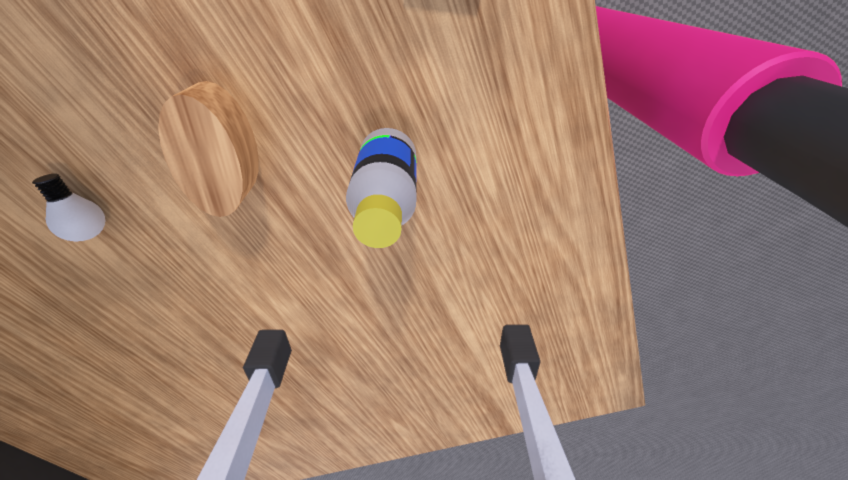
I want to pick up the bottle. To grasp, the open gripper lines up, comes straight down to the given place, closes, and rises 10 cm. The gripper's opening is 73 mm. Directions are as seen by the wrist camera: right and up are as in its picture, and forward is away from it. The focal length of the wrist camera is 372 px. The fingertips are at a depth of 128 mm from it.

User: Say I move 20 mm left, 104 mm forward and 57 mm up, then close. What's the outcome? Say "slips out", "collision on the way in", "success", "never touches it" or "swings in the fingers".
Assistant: success
